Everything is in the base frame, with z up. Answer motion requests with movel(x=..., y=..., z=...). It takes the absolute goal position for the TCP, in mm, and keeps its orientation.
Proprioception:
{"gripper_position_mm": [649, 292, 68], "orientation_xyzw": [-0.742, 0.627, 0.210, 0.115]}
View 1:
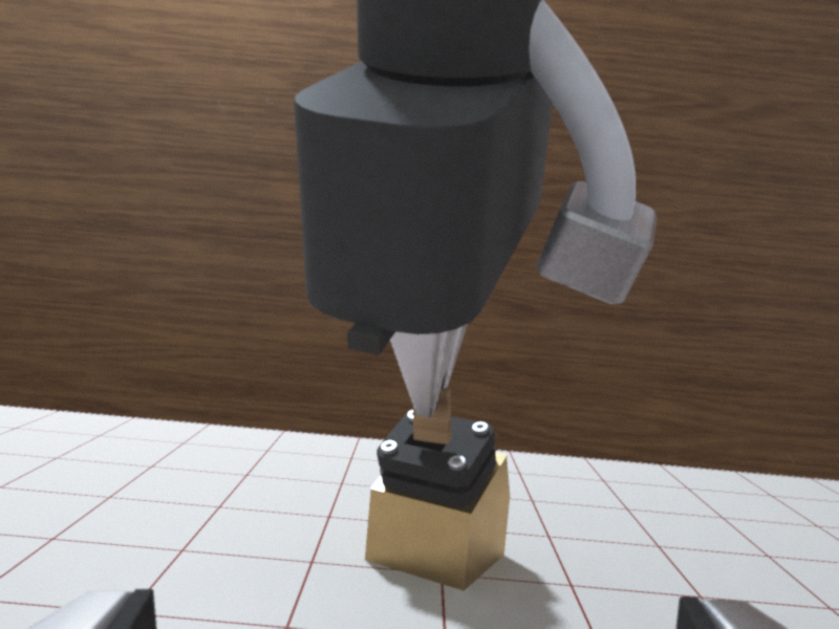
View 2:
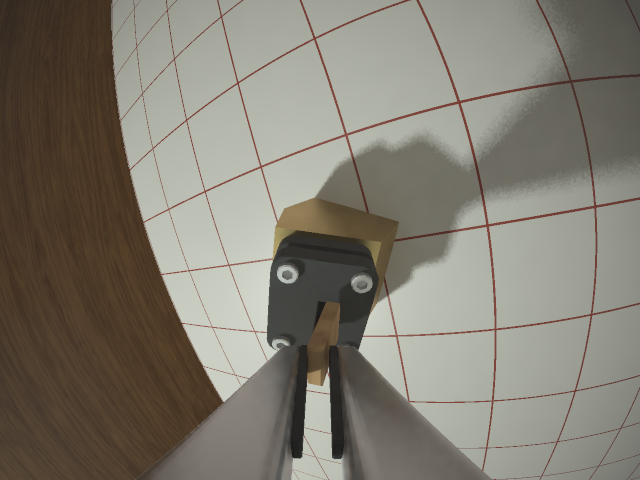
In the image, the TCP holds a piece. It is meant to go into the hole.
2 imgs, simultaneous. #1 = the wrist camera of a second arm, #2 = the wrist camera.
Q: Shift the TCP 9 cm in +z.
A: movel(x=649, y=292, z=158)
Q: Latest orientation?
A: [-0.742, 0.627, 0.210, 0.115]
